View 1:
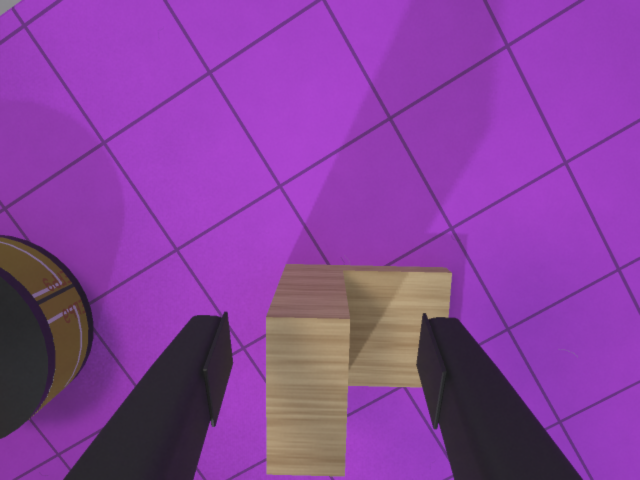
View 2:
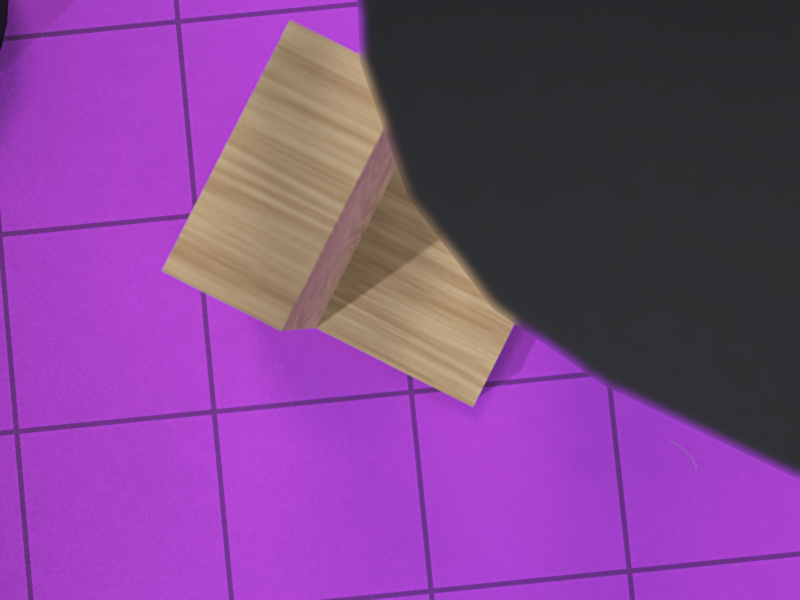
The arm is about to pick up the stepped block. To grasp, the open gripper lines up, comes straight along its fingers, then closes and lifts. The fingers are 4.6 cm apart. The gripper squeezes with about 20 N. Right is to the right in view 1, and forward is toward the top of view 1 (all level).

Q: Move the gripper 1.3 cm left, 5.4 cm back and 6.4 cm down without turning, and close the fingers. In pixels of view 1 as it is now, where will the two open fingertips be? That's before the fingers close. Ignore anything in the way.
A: (237, 395) and (348, 397)

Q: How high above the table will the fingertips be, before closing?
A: 3.2 cm

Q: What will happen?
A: It's held firmly, and lifts cleanly.

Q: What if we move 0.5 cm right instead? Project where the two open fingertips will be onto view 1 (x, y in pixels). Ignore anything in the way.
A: (251, 338) and (439, 339)

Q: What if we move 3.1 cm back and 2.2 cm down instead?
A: (249, 403) and (399, 405)
